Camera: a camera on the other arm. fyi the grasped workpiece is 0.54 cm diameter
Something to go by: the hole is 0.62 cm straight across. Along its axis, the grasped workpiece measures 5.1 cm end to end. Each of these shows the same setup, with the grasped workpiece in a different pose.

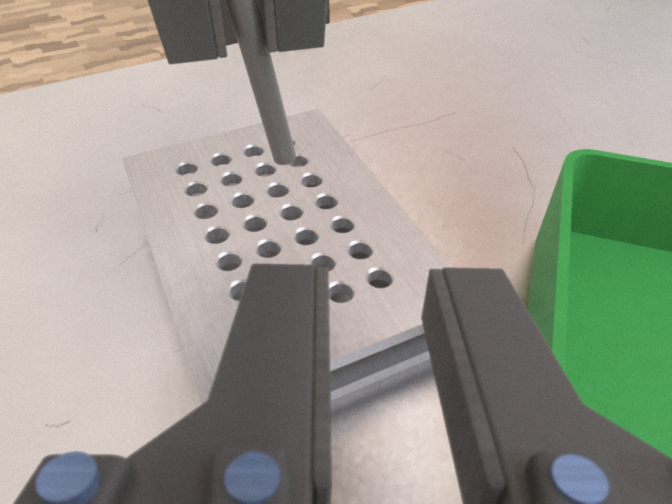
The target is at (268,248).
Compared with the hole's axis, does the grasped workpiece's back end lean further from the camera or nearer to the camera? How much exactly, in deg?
Nearer, 5°
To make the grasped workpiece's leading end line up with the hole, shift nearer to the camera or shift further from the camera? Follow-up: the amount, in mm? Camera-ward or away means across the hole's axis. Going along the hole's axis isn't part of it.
Nearer, 0.8 mm
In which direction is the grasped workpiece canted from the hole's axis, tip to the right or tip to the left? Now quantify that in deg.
Right, 8°
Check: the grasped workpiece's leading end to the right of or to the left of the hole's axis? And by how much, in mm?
Right, 6.6 mm

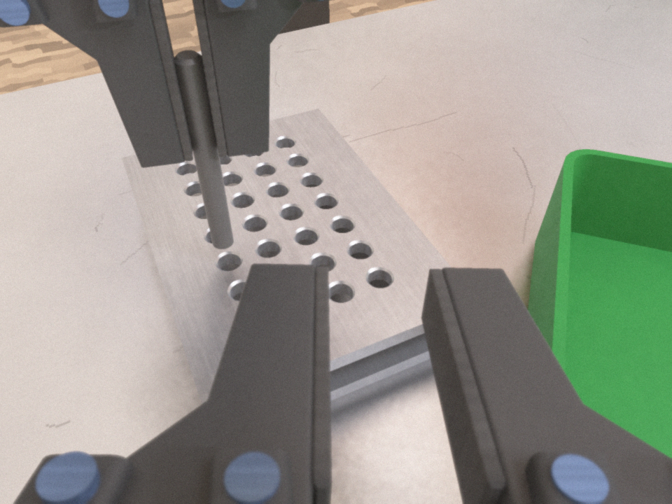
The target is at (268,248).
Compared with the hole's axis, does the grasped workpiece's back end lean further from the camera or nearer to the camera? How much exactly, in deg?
Nearer, 1°
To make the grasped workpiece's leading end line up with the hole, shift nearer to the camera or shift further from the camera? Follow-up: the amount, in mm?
Further, 0.9 mm
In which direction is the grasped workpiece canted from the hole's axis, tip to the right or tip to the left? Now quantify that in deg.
Left, 1°
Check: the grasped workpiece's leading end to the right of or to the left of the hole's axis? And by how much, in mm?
Left, 11.3 mm

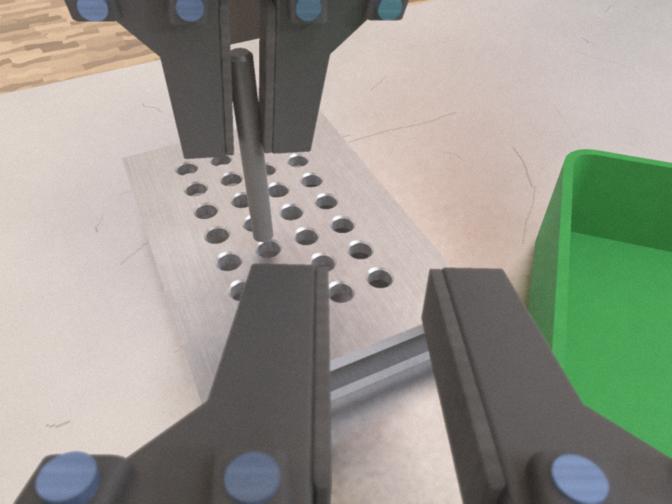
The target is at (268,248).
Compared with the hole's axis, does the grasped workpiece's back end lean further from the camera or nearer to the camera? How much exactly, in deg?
0°
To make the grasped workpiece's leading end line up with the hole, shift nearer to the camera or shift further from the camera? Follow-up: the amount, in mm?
Nearer, 1.1 mm
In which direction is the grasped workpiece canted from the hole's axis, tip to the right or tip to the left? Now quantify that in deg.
0°
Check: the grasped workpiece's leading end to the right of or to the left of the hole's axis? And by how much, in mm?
Left, 0.9 mm

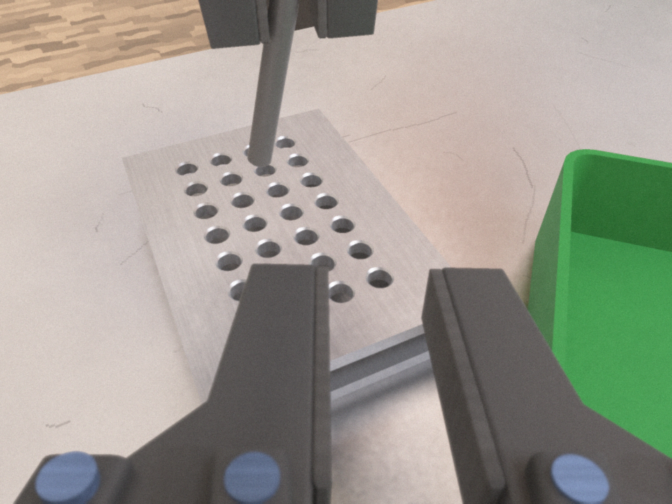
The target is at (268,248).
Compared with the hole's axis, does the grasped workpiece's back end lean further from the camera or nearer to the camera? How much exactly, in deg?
Further, 1°
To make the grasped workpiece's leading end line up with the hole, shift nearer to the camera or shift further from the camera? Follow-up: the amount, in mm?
Further, 2.5 mm
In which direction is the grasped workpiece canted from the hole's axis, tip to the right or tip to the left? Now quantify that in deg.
Left, 13°
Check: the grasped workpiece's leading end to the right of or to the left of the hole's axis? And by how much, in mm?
Right, 0.4 mm

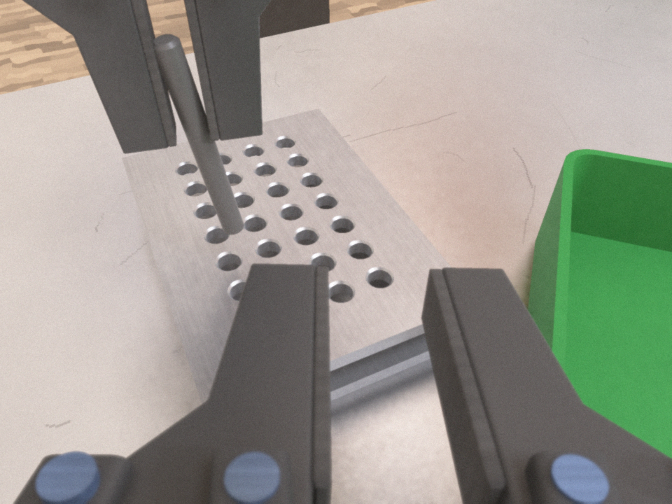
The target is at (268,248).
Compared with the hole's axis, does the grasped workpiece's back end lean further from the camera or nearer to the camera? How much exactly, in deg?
Nearer, 2°
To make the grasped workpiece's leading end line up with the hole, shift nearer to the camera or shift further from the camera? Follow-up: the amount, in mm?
Further, 0.5 mm
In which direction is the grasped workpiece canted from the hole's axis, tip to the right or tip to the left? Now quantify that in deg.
Right, 7°
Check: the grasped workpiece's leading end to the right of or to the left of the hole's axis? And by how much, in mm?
Left, 7.9 mm

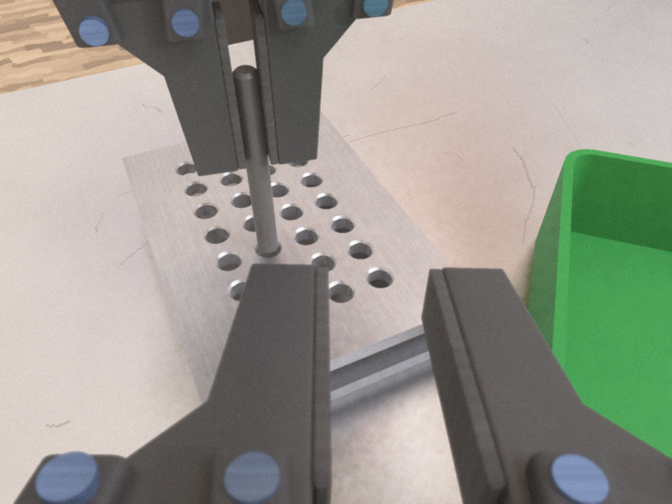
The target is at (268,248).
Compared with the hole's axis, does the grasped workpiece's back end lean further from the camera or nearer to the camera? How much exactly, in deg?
0°
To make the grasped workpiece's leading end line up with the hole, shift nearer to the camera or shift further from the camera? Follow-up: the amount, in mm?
0.0 mm
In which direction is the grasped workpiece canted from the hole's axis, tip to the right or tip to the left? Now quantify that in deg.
0°
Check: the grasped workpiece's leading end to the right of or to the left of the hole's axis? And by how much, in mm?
0.0 mm

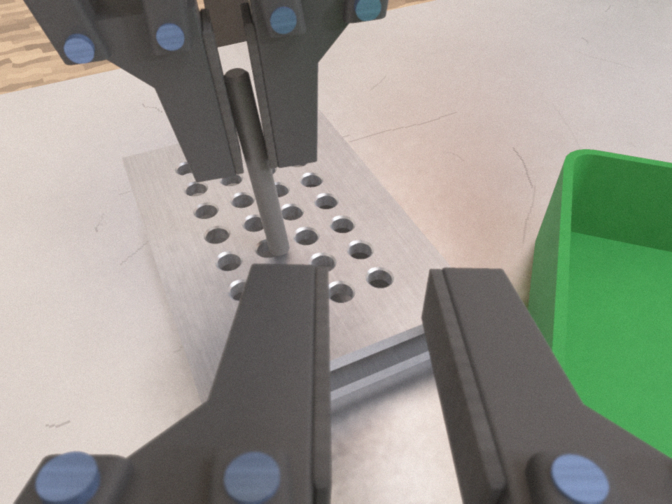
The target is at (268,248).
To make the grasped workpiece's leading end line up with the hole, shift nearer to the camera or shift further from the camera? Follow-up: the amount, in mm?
Further, 1.7 mm
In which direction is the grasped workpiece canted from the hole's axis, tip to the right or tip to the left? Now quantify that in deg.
Right, 6°
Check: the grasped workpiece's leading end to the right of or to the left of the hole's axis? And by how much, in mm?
Right, 3.0 mm

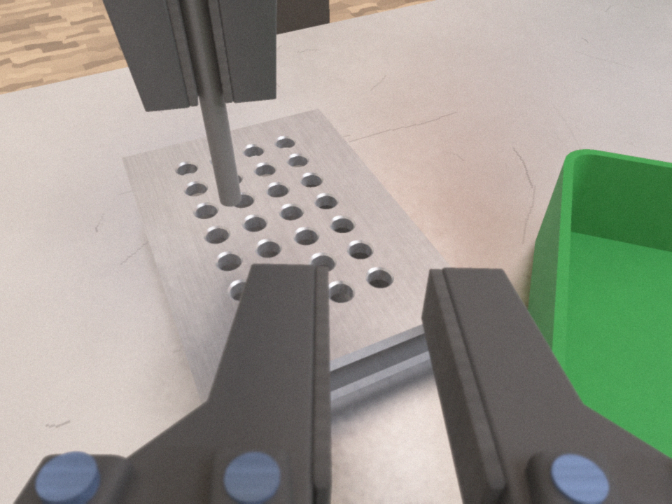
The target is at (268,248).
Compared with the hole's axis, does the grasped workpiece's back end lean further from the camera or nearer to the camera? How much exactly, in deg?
0°
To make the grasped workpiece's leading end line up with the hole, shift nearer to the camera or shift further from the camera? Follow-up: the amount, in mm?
Nearer, 3.6 mm
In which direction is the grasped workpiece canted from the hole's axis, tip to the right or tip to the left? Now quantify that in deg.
0°
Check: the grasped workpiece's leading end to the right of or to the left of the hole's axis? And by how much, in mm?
Left, 7.6 mm
